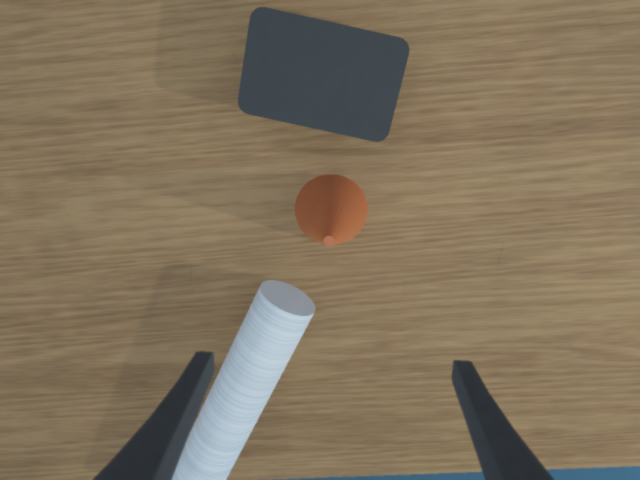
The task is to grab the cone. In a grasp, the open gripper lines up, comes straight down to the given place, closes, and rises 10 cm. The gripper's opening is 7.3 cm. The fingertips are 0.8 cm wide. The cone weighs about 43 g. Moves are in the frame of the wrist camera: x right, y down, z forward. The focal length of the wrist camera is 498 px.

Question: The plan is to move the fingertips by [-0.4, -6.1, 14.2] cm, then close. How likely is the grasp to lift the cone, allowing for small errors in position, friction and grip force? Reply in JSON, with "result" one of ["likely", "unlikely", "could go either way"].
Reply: {"result": "unlikely"}
